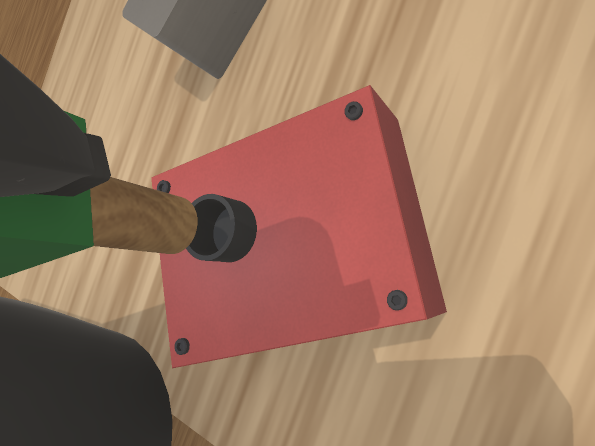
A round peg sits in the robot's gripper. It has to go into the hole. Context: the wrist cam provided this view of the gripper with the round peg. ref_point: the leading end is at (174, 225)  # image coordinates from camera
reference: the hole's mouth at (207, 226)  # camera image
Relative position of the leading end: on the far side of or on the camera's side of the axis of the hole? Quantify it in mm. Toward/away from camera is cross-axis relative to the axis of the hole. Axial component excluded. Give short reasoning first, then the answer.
Leading end at (174, 225), hole at (207, 226)
Gap along the axis ≈ 7.1 mm
Pushed straight in, it lands at (194, 228)
Its miss has a component of 12.3 px away from the camera
Scale that way ≈ 2.93 px/mm
Offset = 12.3 / 2.93 = 4.2 mm
Final answer: far side, 4.2 mm
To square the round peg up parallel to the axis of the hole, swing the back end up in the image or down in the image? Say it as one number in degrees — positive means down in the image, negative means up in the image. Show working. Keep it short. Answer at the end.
Leading end at (174, 225)
30 mm back along its center line: (55, 202)
If it were straight, that would be at (51, 205)
The difference has a component of 4.0 px up in the image
At about 5.41 px/mm, that's 4.0 / 5.41 = 0.7 mm
Its back end leans asin(0.7 / 30) = 1° that way, so its leading end points down in the image
Final answer: 1
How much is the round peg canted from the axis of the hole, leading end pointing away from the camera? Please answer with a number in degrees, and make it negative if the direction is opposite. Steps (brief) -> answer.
Leading end at (174, 225)
30 mm back along its center line: (55, 202)
If it were straight, that would be at (51, 205)
The difference has a component of 3.3 px towards the camera
At about 3.37 px/mm, that's 3.3 / 3.37 = 1.0 mm
Its back end leans asin(1.0 / 30) = 2° that way, so its leading end points away from the camera
Final answer: 2
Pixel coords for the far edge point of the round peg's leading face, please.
(152, 221)
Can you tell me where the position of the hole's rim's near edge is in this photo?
(229, 230)
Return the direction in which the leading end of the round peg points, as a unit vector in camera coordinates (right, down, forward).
[0.37, 0.14, 0.92]
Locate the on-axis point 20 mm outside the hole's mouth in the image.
(144, 216)
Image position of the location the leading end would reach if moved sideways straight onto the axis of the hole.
(187, 223)
